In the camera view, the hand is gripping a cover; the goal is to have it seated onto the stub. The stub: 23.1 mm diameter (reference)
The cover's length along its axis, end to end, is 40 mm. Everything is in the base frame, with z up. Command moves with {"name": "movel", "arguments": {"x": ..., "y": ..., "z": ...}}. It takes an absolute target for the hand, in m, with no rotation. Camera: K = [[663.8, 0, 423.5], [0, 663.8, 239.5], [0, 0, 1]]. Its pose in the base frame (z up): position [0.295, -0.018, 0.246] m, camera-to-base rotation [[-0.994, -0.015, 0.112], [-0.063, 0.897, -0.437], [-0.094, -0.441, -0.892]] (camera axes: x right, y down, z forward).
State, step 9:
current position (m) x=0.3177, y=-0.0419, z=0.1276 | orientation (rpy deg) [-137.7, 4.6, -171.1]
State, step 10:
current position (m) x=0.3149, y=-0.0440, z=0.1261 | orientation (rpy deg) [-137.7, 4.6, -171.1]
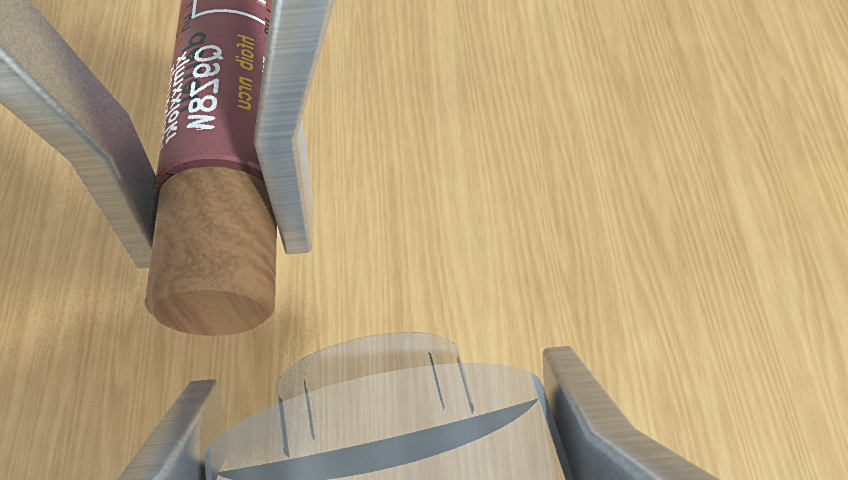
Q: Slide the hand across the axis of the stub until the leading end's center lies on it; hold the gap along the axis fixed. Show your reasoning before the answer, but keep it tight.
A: Now at x=0.3149, y=-0.0440, z=0.1261
Move by x=0.0277, y=0.0041, z=0.0057
x: 0.3149 + 0.0277 = 0.3426
y: -0.0440 + 0.0041 = -0.0399
z: 0.1261 + 0.0057 = 0.1318
Final answer: {"name": "movel", "arguments": {"x": 0.3426, "y": -0.0399, "z": 0.1318}}
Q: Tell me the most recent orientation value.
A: [-137.7, 4.6, -171.1]
